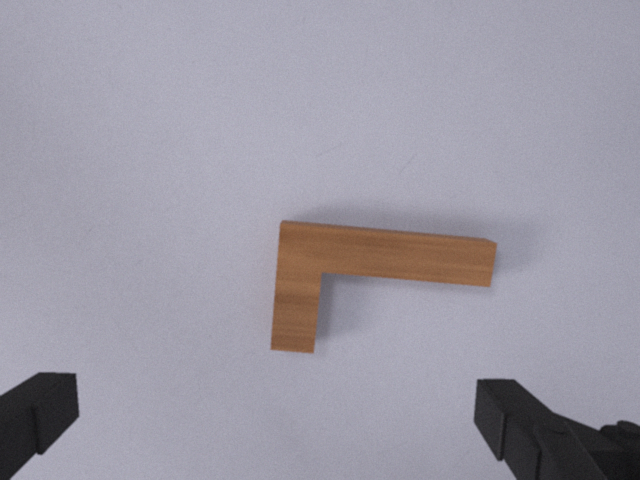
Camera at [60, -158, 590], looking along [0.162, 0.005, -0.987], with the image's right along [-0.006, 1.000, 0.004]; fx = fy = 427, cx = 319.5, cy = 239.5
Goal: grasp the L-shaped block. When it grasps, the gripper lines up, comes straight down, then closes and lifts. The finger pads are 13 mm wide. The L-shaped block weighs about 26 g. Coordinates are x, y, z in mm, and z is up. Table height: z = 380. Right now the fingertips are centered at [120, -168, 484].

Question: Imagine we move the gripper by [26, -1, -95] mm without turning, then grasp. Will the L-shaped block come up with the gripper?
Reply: Yes
